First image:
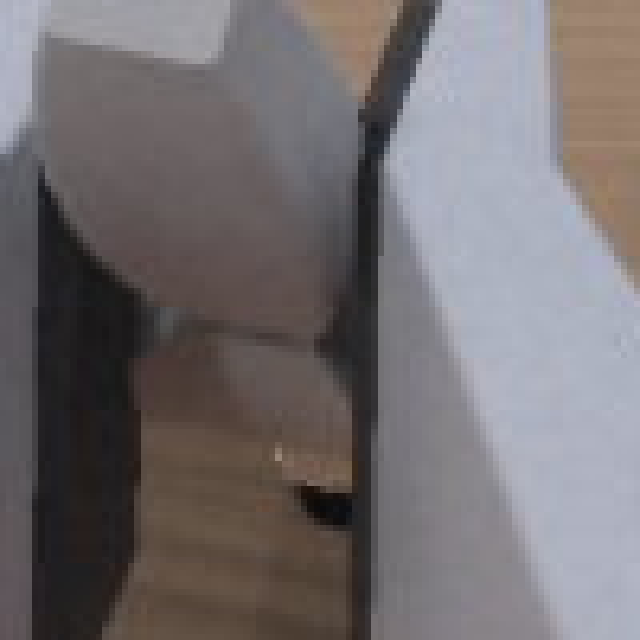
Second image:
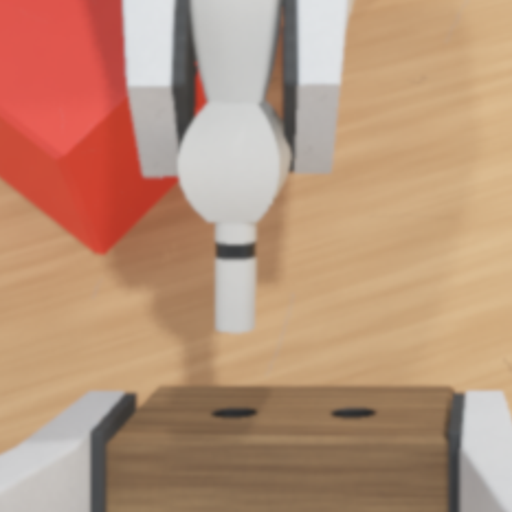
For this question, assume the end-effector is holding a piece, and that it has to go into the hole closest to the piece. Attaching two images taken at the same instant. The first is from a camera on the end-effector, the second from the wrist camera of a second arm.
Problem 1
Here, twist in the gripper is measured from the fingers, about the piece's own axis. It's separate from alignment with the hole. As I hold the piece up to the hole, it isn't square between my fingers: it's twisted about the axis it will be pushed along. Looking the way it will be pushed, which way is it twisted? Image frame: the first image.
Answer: Clockwise
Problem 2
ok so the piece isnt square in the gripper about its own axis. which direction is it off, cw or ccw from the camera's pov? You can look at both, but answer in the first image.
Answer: cw
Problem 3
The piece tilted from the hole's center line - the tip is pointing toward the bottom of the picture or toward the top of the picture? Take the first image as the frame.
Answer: down
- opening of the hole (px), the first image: [351, 485]
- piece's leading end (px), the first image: [329, 450]
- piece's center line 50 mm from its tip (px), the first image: [186, 104]
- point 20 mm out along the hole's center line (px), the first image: [305, 412]
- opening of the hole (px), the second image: [234, 412]
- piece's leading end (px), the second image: [235, 328]
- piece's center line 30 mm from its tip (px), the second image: [236, 77]
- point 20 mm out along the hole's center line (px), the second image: [235, 243]
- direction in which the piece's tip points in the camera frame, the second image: [-0.02, 1.00, 0.06]
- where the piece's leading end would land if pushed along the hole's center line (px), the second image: [234, 413]
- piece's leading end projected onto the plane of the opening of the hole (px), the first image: [351, 484]
